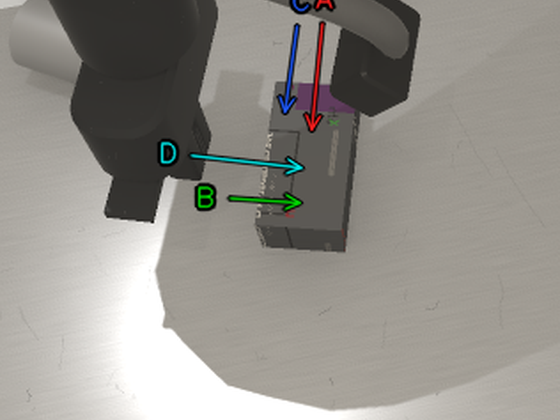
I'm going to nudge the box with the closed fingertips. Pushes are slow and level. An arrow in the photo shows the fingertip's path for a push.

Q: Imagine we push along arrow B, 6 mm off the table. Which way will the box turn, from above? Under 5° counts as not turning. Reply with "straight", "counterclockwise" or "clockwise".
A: counterclockwise
